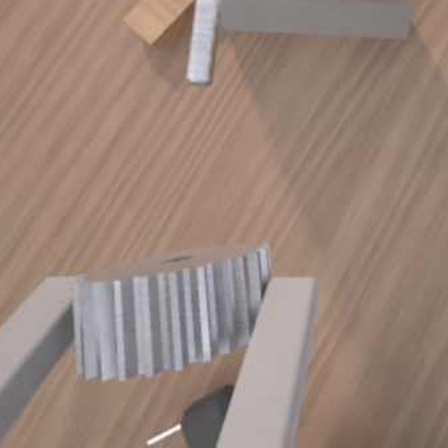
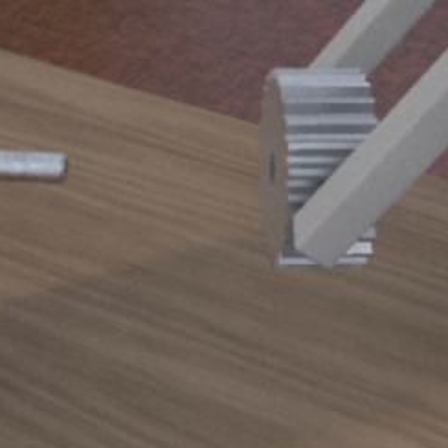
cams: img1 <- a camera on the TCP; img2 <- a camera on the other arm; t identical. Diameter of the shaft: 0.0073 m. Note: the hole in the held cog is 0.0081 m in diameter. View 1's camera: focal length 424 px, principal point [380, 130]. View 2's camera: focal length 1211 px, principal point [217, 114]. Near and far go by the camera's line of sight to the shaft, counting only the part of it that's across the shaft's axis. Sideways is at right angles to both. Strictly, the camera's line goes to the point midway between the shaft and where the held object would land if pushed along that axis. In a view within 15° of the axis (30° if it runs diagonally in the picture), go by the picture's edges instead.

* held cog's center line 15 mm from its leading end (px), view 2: [334, 167]
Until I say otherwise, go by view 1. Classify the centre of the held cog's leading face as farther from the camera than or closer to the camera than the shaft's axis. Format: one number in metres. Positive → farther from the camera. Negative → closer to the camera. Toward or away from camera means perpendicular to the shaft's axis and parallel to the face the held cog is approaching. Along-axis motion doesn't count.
-0.003
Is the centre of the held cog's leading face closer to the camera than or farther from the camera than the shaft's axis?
closer
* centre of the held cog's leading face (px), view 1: [179, 259]
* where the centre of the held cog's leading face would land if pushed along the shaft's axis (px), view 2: [67, 158]
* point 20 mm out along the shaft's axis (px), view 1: [190, 152]
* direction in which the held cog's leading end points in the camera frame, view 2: [-0.99, 0.00, -0.11]
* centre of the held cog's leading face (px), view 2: [272, 168]
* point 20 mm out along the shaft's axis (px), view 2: [149, 173]
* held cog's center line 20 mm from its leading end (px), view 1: [184, 336]
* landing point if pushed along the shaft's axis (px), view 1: [201, 82]
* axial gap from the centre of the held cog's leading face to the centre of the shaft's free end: 0.049 m
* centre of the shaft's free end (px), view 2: [66, 169]
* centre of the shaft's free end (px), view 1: [198, 84]
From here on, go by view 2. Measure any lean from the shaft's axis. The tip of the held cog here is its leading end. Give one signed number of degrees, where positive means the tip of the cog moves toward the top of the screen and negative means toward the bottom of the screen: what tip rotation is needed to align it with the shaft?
3
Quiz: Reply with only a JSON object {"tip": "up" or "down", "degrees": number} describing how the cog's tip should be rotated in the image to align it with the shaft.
{"tip": "up", "degrees": 3}
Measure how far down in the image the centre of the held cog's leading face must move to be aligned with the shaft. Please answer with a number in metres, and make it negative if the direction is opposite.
0.003
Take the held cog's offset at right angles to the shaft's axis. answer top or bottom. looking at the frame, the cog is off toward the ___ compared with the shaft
top
